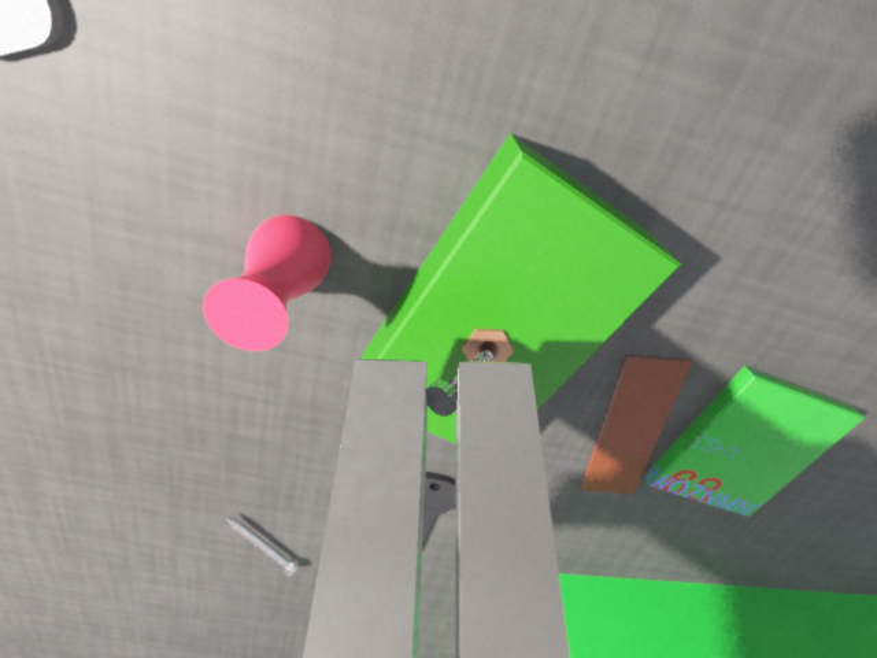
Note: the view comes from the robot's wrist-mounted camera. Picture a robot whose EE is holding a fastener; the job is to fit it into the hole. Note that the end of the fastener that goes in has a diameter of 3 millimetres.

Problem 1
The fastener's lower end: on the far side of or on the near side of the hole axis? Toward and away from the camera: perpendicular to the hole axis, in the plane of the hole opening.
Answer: far side
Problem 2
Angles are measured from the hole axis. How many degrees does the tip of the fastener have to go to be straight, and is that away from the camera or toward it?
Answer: 8°, toward the camera
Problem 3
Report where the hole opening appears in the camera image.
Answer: (487, 350)
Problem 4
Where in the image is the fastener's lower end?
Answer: (487, 355)
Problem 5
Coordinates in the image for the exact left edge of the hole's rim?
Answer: (478, 351)
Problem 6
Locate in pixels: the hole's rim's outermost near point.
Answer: (486, 343)
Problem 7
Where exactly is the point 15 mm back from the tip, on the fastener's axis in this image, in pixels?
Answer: (453, 387)
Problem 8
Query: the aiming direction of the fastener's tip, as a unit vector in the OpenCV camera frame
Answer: [0.55, -0.41, 0.73]
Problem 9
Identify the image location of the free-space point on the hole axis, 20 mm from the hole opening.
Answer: (494, 407)
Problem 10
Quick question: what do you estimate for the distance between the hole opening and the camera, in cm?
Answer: 11.1 cm
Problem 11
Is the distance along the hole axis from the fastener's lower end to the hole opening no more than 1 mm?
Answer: yes
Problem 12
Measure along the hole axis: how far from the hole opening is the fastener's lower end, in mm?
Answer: 1 mm
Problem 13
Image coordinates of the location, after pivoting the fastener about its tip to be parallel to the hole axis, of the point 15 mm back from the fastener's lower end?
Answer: (492, 397)
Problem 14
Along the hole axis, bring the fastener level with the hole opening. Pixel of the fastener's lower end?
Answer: (486, 353)
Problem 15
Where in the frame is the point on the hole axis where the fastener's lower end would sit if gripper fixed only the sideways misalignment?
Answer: (488, 352)
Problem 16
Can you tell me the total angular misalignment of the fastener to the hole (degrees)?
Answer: 32
